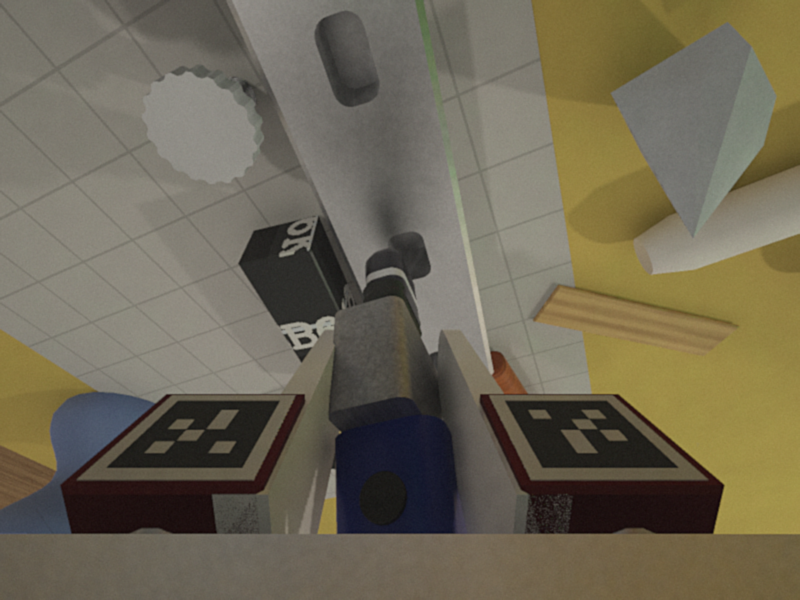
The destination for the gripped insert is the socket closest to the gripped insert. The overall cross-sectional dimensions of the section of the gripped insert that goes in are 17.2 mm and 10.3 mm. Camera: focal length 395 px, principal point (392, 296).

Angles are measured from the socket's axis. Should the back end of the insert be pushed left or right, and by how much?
Left, 2°

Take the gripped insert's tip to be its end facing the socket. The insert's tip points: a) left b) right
a

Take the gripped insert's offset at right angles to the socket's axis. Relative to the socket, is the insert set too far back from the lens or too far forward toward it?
Too far forward toward the lens, 4 mm.

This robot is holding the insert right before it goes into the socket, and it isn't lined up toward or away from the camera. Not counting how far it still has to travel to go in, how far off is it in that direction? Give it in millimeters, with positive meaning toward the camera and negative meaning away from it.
+4 mm

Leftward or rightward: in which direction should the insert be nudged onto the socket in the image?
Rightward

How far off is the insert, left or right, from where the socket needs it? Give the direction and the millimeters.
6 mm left

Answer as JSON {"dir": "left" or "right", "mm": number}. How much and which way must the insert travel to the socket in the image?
{"dir": "right", "mm": 6}

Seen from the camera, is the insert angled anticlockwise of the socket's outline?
Yes

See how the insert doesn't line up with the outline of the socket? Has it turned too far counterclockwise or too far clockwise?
counterclockwise

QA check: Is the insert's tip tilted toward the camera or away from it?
The tip is tilted 4° toward the camera.

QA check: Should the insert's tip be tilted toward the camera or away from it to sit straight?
The tip should be tilted 4° away from the camera.

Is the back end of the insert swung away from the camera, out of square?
Yes

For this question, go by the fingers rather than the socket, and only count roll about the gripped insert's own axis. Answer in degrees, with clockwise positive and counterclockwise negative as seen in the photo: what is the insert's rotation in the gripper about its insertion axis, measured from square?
-19°

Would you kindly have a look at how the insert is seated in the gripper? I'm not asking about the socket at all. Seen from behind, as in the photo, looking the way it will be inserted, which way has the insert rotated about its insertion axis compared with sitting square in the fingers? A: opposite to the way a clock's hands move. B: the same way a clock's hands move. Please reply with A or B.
A

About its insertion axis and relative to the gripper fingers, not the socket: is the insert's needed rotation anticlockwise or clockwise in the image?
clockwise
